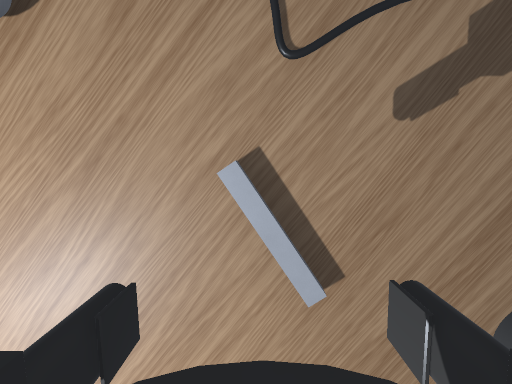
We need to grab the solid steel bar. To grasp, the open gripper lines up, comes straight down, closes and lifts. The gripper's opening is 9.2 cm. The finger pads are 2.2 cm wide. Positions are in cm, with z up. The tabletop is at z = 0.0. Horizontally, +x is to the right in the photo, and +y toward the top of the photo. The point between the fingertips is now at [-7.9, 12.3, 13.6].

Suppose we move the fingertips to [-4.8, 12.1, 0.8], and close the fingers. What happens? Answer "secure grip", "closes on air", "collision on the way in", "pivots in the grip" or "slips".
secure grip

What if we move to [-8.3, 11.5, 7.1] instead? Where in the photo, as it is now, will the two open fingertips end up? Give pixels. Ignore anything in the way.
[180, 263] and [327, 262]

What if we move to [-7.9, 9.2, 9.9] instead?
[174, 326] and [348, 324]

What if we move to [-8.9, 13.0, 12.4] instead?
[126, 277] and [348, 275]

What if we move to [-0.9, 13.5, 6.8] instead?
[298, 231] and [447, 229]
